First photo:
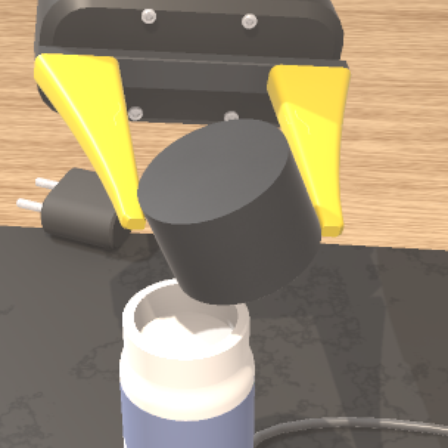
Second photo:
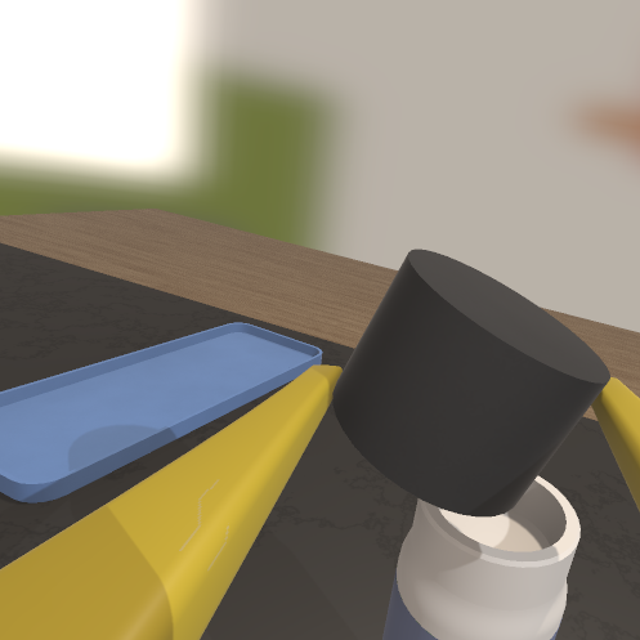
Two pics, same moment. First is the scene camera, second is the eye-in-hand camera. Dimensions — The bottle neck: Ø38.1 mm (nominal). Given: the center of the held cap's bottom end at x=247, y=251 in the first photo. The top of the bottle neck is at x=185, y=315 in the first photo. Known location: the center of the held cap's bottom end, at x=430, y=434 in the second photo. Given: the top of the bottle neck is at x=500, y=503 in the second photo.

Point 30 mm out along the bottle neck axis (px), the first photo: x=183, y=235
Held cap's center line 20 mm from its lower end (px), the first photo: x=225, y=200
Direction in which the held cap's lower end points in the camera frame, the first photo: [0.41, 0.71, 0.57]
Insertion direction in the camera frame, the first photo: [0.08, 0.79, 0.61]
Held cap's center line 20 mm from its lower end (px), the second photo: x=478, y=359
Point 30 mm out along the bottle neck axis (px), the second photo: x=530, y=388
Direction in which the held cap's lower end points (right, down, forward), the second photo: [-0.50, 0.81, 0.30]
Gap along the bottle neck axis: 18 mm
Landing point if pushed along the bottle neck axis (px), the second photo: x=416, y=503
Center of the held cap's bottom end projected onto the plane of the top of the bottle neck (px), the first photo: x=246, y=297
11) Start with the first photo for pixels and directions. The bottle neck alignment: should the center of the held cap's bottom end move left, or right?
Left
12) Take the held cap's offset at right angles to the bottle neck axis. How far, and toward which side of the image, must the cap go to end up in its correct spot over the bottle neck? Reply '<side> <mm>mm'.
left 18mm
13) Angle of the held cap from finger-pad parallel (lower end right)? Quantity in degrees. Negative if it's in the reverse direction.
28
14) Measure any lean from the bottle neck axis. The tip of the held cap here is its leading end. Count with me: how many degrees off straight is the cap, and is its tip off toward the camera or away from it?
3 degrees, away from the camera.
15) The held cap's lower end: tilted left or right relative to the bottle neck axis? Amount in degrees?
19 degrees right
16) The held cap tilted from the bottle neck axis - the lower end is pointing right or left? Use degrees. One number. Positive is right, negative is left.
19
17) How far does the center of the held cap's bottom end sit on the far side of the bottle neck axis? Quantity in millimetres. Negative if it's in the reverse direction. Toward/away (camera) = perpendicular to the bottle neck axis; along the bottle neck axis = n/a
8
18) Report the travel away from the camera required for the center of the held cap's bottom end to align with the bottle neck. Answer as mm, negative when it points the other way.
-8
